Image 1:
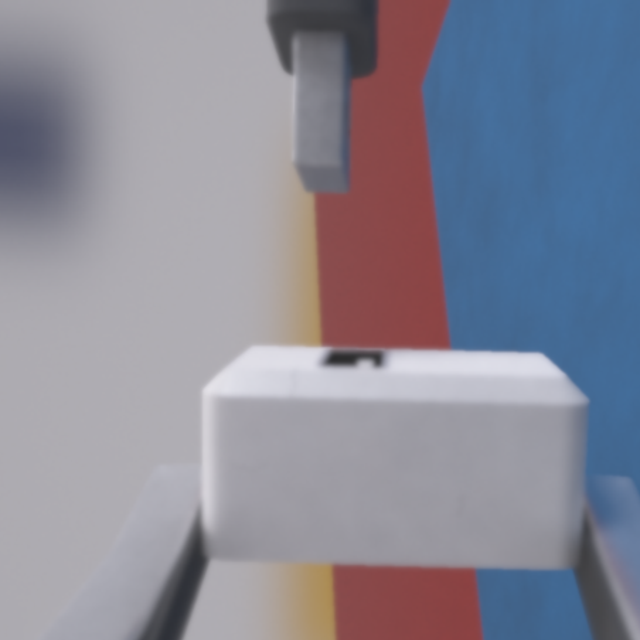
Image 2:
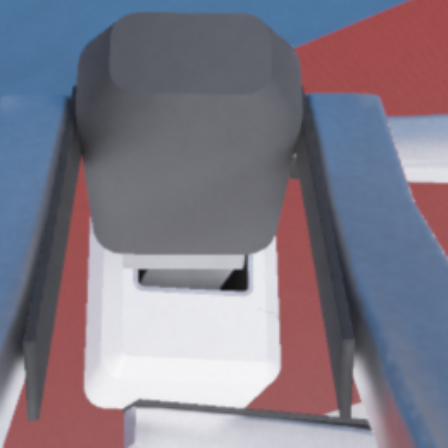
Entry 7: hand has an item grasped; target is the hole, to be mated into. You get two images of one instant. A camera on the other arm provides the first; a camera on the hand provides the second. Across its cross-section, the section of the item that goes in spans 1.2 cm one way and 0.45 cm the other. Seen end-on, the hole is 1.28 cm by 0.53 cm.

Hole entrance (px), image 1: (354, 358)
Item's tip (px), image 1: (322, 179)
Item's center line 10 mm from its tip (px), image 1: (324, 73)
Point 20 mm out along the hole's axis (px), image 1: (359, 134)
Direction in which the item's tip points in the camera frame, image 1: [-0.02, 1.00, -0.03]
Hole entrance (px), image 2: (193, 266)
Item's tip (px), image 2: (183, 247)
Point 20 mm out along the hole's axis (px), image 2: (233, 204)
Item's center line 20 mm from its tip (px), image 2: (186, 174)
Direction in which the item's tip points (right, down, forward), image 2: [-0.02, 0.49, 0.87]
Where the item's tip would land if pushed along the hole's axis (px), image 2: (155, 294)
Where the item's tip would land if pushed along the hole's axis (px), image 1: (320, 352)
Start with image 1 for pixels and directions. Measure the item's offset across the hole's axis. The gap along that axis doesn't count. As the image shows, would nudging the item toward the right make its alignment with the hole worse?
No
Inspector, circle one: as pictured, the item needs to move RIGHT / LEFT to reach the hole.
Right
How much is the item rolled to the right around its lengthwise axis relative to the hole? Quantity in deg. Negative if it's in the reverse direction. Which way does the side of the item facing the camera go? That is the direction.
0
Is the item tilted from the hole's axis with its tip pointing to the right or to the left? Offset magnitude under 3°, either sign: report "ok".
ok
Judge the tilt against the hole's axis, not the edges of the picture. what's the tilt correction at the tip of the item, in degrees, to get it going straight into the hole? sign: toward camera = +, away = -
-10°
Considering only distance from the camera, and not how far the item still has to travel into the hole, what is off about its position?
It is too far from the camera
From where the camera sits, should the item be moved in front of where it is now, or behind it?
in front
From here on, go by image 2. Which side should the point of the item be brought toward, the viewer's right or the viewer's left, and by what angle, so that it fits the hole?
The viewer's left, 10°
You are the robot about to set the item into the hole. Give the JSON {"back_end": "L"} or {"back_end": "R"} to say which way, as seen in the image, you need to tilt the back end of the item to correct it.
{"back_end": "R"}
